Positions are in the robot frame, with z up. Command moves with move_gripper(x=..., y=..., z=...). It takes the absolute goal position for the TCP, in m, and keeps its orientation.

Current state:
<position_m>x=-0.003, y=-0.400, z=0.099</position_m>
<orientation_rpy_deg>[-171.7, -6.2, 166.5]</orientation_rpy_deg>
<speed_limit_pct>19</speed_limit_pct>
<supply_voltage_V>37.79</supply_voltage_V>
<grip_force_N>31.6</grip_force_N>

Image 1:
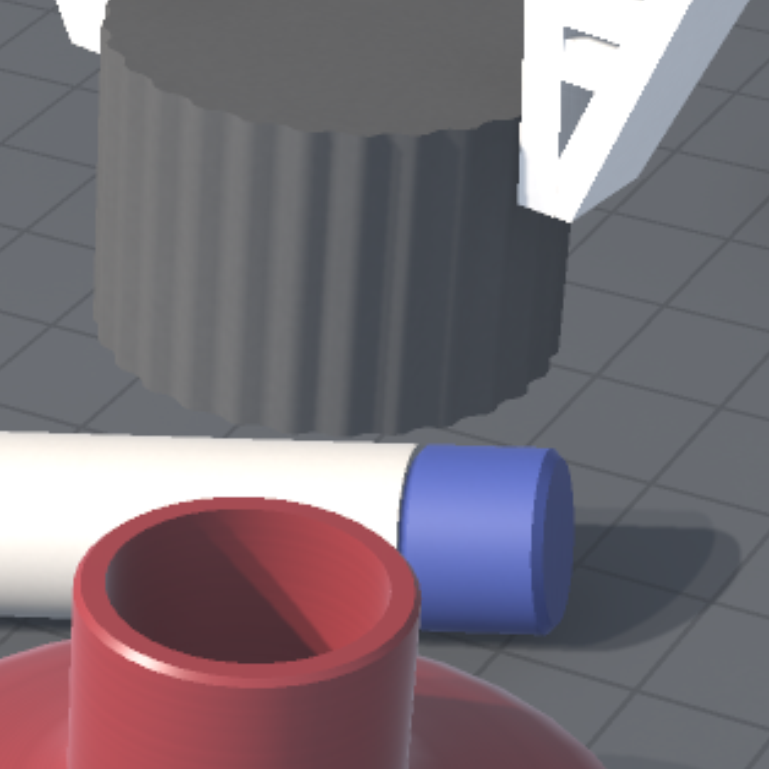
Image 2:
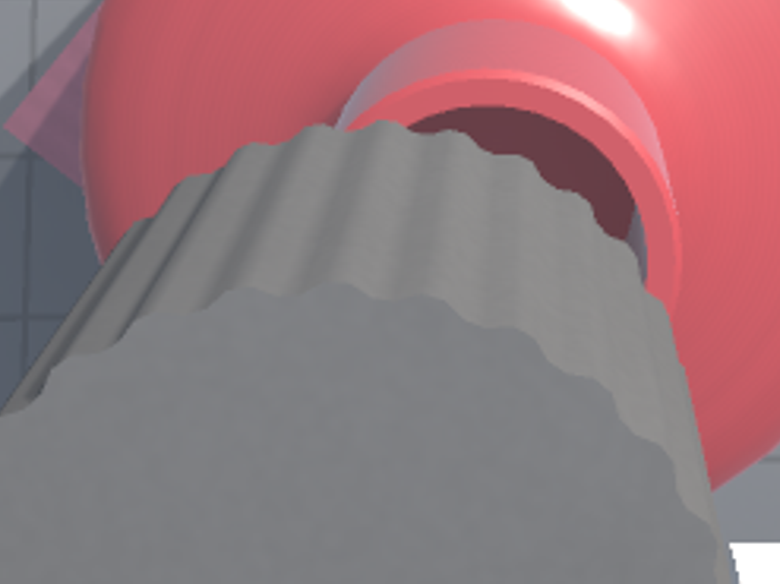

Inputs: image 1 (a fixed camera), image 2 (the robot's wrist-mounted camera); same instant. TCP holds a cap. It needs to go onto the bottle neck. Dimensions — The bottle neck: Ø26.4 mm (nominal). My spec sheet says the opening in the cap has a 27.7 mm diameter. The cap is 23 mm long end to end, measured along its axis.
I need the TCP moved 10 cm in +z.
move_gripper(x=-0.003, y=-0.400, z=0.199)
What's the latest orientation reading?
[-171.7, -6.2, 166.5]
